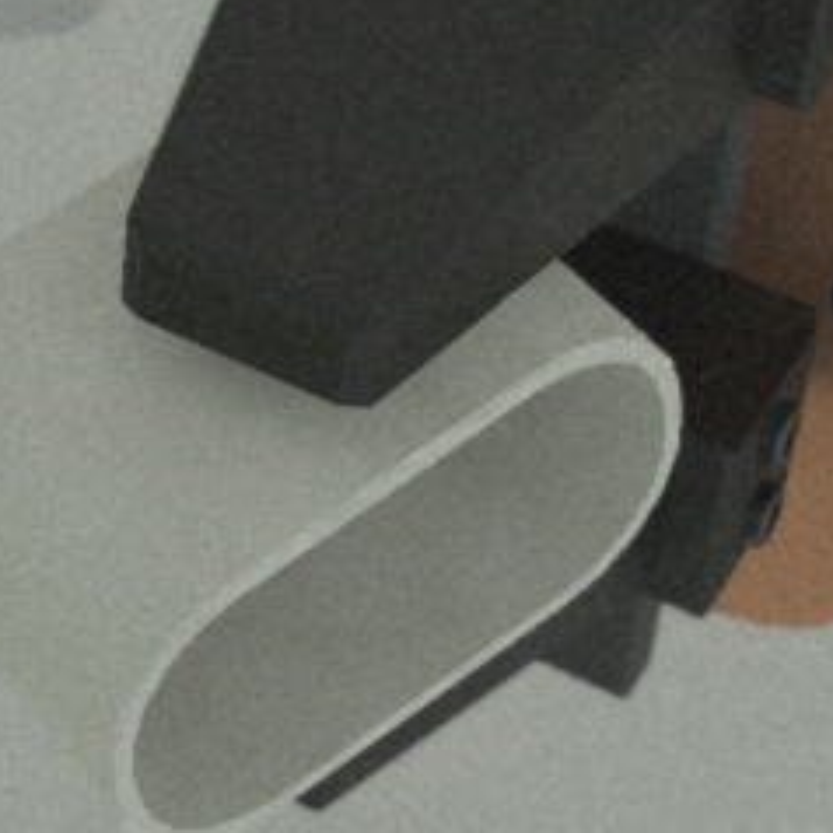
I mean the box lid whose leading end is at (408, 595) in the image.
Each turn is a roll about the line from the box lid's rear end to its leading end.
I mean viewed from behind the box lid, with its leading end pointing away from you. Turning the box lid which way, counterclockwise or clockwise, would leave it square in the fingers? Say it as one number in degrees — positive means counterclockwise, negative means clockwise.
14
